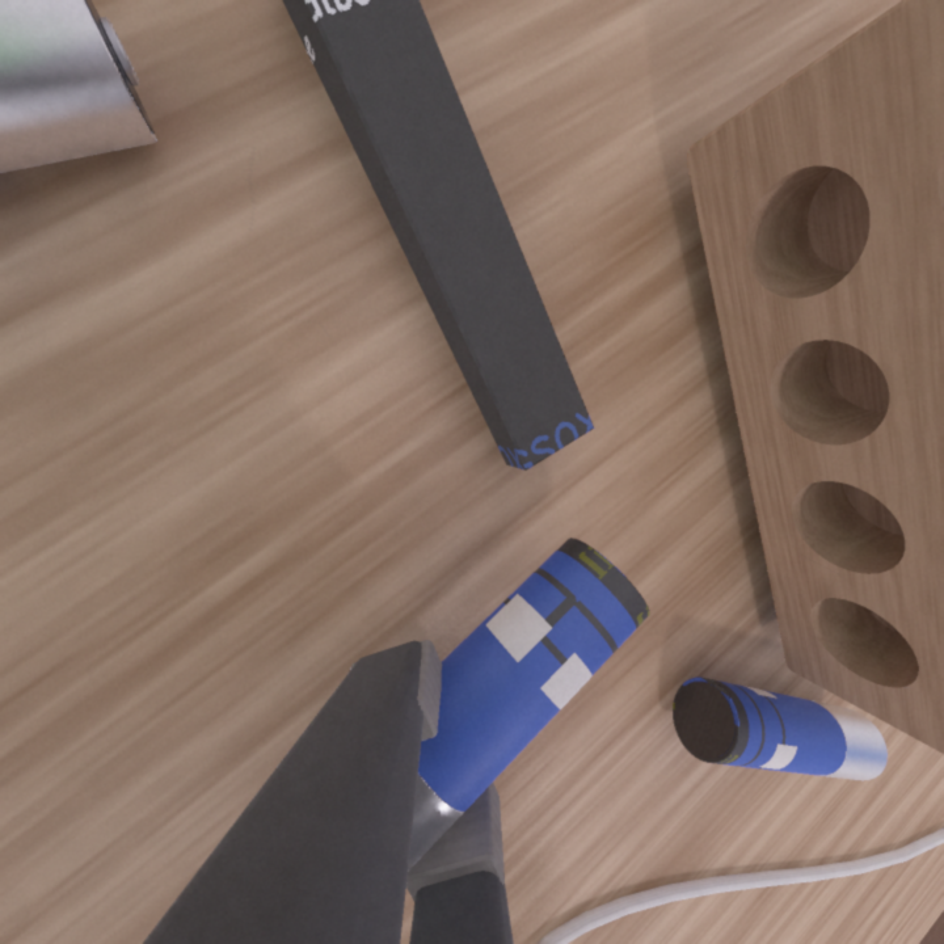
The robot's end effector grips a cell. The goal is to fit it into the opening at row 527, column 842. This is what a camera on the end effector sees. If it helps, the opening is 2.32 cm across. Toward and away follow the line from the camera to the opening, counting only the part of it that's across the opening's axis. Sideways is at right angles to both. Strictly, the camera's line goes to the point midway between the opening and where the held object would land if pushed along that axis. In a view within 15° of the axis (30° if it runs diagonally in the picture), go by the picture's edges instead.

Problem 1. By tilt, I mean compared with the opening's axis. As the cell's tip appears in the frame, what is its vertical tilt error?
Tip tilted up
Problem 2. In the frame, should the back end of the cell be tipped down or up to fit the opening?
up
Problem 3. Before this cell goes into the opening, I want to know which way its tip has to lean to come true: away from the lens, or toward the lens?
Away from the lens
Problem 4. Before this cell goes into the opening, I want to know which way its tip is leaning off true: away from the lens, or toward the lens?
Toward the lens
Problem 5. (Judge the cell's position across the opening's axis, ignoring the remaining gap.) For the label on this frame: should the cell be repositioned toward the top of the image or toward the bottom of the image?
Bottom
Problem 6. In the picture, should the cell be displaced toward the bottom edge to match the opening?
Yes
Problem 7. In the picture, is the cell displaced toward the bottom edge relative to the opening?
No
